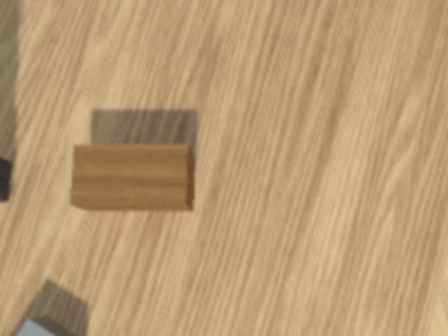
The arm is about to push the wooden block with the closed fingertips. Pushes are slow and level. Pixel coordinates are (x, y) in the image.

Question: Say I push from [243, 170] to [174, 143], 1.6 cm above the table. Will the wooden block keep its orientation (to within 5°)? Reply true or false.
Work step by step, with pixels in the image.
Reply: In the image, it goes mostly left.
The center of mass is at [136, 179].
The push's line passes above the center of mass.
Pushing left, above the center of mass, turns it counterclockwise.
Answer: false
